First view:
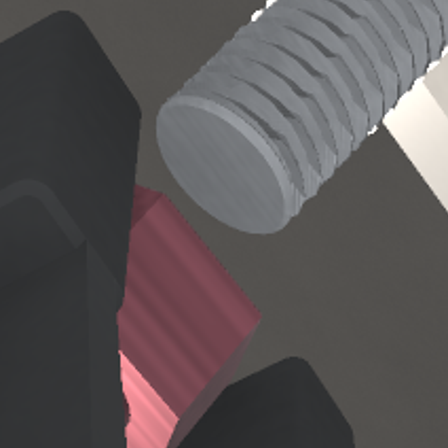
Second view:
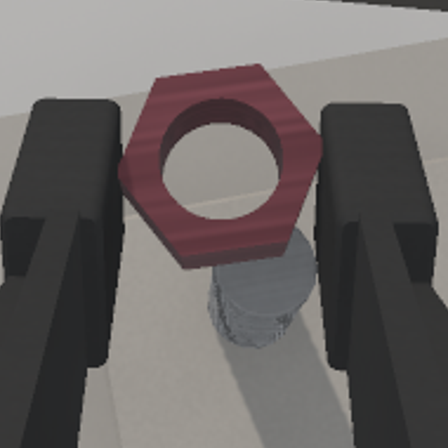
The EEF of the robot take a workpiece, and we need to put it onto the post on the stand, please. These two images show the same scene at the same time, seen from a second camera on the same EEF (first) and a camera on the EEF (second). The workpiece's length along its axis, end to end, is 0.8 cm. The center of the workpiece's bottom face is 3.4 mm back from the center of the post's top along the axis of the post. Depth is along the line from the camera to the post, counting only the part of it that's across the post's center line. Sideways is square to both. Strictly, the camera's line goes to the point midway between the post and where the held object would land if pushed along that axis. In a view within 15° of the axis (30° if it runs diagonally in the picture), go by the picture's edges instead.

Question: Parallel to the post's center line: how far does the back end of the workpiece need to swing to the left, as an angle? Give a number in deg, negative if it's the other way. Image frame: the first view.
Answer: 2

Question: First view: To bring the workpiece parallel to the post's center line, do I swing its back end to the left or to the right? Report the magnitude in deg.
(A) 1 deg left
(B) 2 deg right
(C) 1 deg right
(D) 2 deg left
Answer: D

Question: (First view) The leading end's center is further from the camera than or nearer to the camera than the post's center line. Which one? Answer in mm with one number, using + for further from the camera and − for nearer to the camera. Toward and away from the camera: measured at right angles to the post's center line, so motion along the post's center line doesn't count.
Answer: 8.7

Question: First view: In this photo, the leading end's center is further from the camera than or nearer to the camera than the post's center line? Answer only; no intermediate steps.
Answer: further
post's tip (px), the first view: [219, 171]
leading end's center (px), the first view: [142, 268]
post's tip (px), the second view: [266, 266]
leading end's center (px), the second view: [220, 179]
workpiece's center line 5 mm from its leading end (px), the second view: [221, 167]
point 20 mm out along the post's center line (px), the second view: [283, 222]
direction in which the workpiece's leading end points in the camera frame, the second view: [-0.01, 0.19, 0.98]
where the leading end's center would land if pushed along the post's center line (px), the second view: [219, 188]
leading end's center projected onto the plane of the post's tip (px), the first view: [177, 231]
